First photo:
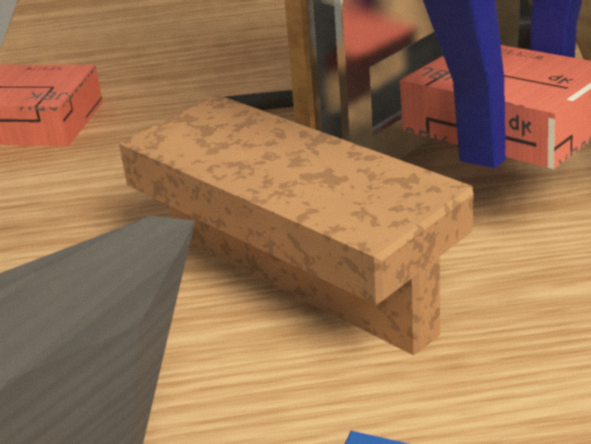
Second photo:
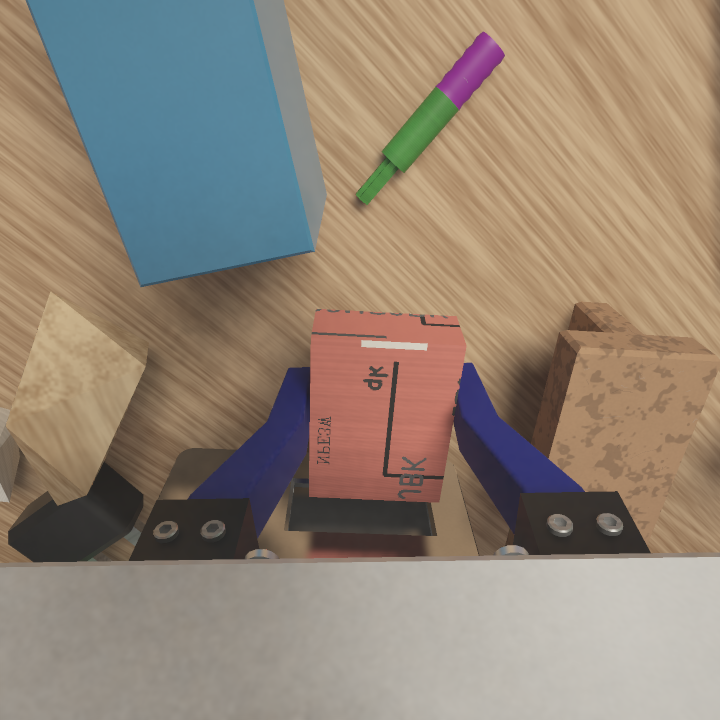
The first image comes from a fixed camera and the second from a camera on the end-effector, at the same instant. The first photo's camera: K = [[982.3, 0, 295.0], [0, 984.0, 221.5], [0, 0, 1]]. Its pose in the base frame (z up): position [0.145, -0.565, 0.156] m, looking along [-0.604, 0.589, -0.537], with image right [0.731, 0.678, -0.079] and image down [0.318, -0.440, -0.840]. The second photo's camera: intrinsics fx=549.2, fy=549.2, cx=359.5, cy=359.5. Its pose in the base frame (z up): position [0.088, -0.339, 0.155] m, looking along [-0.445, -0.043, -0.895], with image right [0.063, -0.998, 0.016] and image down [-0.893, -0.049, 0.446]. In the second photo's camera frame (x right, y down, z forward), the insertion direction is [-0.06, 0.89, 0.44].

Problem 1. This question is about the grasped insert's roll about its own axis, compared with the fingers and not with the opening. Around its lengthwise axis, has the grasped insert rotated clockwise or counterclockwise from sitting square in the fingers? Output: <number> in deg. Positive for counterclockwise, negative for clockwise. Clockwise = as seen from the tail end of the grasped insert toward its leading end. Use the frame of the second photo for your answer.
0.7

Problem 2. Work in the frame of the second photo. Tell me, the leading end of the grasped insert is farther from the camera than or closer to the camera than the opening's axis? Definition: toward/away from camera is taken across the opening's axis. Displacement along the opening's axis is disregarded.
closer

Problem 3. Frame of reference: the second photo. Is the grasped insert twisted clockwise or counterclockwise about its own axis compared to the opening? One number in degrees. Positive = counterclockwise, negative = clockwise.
-1.0

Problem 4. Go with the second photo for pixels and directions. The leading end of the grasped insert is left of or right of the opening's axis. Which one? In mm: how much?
right, 3.2 mm

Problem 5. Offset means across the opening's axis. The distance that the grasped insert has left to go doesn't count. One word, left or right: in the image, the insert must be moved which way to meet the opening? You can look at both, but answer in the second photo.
left

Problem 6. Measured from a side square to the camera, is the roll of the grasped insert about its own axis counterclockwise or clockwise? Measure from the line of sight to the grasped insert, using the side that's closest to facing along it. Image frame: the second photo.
counterclockwise

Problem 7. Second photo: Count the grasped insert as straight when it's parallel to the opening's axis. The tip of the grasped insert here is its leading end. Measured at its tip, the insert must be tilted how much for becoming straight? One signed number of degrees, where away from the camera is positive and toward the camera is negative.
-3.5°
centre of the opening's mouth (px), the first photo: (415, 76)
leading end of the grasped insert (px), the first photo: (437, 84)
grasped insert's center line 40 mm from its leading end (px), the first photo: (561, 110)
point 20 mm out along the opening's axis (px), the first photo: (471, 92)
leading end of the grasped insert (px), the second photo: (373, 480)
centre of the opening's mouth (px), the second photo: (360, 505)
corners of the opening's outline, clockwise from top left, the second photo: (294, 480), (424, 485), (433, 533), (287, 528)
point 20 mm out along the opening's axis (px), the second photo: (364, 448)
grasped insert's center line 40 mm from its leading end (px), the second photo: (385, 355)
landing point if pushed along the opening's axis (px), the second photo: (371, 509)
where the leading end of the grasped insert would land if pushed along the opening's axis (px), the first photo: (408, 76)
